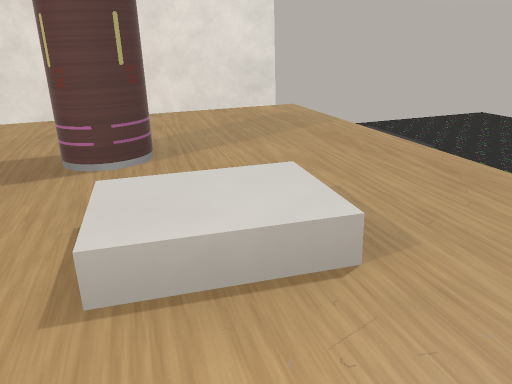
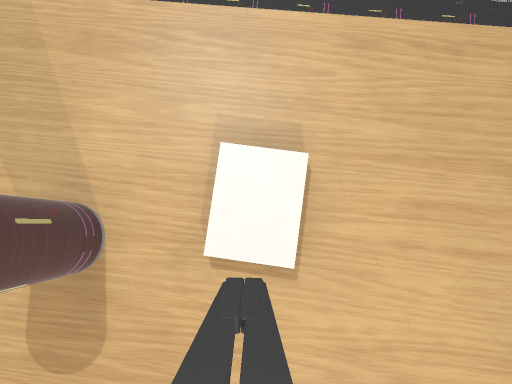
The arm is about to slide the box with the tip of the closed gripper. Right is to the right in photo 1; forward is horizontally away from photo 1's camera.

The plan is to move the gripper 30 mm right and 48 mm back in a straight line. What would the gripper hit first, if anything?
Nothing
